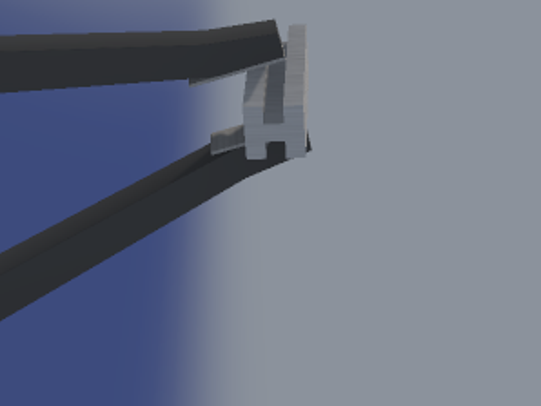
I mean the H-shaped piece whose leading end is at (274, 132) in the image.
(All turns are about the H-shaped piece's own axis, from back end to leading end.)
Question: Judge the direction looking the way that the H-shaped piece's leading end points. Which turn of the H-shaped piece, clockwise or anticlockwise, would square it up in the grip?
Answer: Clockwise
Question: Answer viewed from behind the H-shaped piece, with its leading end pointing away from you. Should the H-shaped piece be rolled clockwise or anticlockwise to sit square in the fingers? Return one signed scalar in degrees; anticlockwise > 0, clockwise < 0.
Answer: -13.0
